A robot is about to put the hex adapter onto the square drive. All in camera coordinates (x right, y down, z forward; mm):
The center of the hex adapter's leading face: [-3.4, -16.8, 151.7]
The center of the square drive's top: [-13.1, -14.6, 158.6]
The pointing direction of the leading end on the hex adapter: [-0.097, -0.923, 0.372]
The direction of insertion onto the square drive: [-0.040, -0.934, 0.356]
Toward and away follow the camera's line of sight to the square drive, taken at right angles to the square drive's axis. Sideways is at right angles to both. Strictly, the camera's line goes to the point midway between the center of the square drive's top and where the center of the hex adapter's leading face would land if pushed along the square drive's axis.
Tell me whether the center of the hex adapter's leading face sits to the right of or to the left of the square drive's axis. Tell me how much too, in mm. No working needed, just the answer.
9 mm right
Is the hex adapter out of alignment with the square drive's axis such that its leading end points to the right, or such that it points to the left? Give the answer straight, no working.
Left
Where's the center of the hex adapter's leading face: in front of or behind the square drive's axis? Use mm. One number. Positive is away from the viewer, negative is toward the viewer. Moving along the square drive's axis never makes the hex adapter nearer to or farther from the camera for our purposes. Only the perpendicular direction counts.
-8
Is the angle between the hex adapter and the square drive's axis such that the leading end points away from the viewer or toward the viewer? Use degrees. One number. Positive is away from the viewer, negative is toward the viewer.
1
